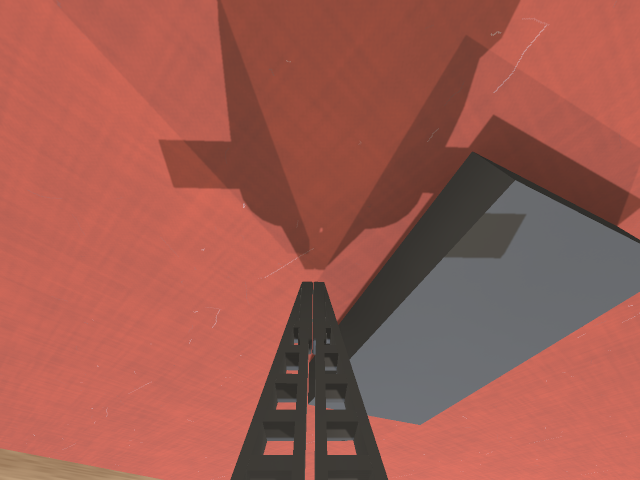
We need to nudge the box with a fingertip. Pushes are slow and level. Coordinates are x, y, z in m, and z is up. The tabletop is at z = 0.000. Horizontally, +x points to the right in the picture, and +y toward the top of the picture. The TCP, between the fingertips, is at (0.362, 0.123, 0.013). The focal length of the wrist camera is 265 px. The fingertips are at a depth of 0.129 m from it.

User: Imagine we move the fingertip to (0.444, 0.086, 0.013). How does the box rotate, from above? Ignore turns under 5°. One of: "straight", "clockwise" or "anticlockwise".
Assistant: straight

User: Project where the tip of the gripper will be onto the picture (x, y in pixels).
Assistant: (456, 333)

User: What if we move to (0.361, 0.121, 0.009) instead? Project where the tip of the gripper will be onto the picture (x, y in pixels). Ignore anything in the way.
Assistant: (309, 286)

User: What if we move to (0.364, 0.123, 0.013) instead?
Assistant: (316, 288)

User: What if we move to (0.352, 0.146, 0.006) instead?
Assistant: (288, 242)
